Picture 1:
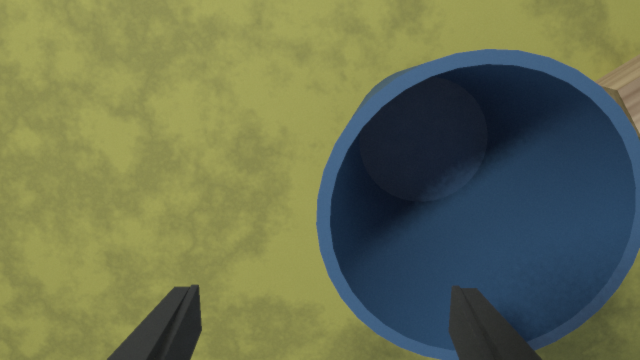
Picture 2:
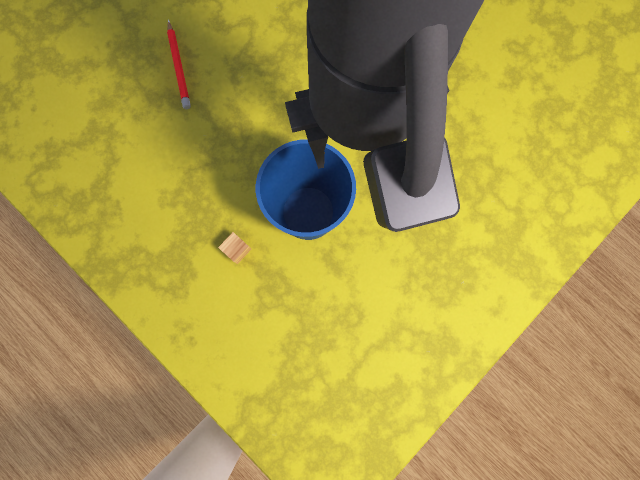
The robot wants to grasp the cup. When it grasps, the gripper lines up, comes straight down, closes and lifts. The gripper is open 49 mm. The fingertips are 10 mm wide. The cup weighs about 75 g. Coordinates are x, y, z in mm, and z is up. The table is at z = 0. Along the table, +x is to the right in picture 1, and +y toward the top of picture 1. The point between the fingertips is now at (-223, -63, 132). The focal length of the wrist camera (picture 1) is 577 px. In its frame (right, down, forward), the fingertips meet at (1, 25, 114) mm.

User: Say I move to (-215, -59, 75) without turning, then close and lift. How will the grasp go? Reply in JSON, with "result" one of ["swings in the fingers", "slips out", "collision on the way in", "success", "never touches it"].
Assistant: {"result": "success"}

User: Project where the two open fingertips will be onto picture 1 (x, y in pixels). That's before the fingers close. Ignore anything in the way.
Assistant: (267, 199) and (436, 200)

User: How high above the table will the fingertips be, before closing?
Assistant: 75 mm

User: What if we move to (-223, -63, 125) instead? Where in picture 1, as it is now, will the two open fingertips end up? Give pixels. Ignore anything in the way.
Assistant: (210, 292) and (446, 293)

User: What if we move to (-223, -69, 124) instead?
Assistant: (210, 312) and (440, 313)

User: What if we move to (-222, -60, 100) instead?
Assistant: (232, 232) and (430, 233)

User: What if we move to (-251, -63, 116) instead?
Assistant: (91, 271) and (309, 272)

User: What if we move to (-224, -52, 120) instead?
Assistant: (203, 232) and (435, 233)

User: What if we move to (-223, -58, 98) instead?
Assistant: (227, 223) and (423, 224)

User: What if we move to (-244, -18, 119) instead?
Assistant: (94, 67) and (343, 67)
